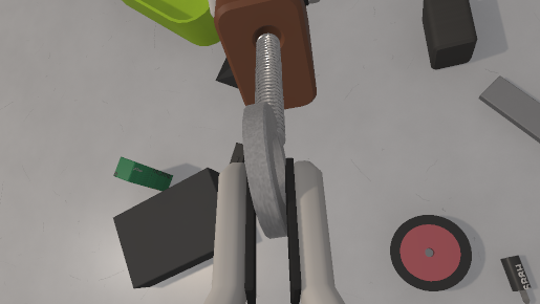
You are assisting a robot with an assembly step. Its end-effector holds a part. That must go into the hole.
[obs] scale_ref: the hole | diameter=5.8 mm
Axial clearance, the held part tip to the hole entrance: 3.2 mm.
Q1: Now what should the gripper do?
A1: Swing the part's rear end 8 degrees away from the camera, pivoting on its leading end. Shift the part 1.3 mm away from the camera. Then push it straight in.
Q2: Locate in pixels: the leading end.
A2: [268, 44]
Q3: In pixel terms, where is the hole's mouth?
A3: [268, 39]
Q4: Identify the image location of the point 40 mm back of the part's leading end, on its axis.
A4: [270, 189]
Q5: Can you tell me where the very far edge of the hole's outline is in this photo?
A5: [268, 51]
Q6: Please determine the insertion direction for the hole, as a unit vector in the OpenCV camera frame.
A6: [0.00, -0.83, 0.56]
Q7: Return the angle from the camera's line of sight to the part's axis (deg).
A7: 28 degrees
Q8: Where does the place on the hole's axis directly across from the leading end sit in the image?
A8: [268, 49]
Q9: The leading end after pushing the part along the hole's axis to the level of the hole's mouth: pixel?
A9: [267, 34]
